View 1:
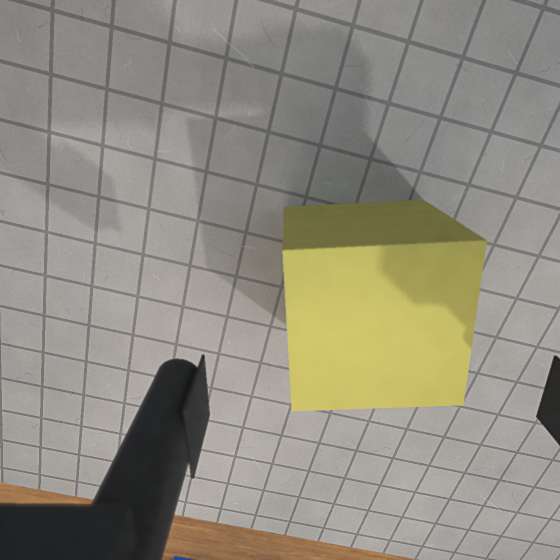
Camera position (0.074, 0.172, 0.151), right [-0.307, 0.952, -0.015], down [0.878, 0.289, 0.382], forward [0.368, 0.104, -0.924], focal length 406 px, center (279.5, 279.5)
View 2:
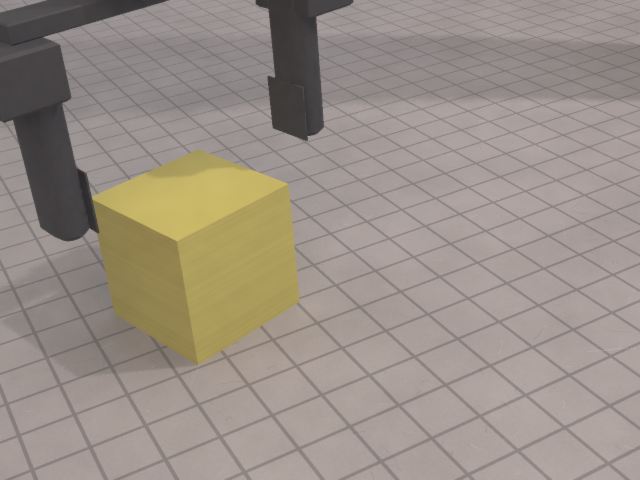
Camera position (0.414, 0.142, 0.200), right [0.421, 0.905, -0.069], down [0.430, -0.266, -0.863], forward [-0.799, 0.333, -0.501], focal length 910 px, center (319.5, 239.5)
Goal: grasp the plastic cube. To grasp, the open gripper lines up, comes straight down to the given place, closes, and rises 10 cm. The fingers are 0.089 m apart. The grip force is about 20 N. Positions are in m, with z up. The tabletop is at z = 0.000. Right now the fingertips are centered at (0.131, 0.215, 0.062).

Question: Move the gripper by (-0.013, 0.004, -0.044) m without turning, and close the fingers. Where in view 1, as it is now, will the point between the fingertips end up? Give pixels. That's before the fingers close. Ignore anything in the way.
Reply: (374, 284)

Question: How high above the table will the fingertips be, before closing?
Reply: 0.018 m

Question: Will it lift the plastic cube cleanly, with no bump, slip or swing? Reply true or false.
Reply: true
